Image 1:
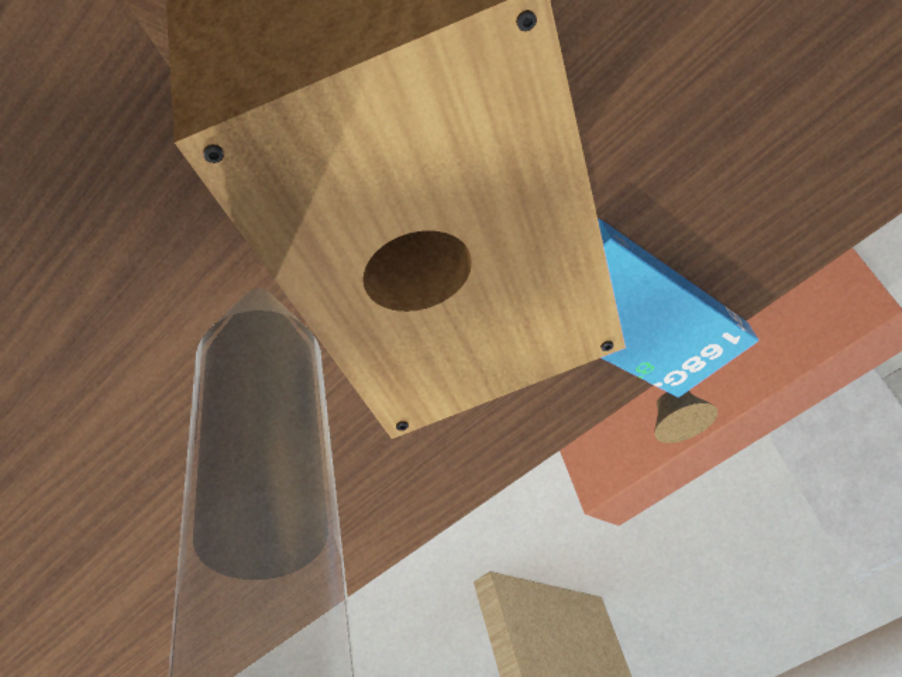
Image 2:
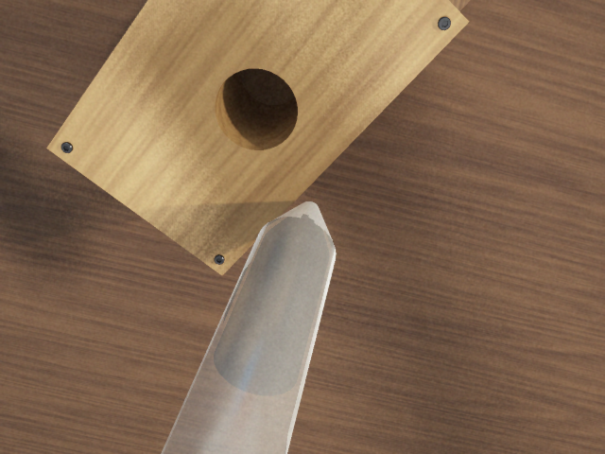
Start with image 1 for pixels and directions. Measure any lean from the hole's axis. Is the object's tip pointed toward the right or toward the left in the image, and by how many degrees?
Toward the right, 2.2°

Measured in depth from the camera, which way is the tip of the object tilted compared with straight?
Away from the camera

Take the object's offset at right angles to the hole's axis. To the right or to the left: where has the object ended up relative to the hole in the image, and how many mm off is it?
To the left, 39.7 mm

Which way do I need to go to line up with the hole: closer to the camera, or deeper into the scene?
Deeper into the scene.

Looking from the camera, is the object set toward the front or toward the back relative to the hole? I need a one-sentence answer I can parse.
It is set toward the front.

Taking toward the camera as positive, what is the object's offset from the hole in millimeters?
5.0 mm
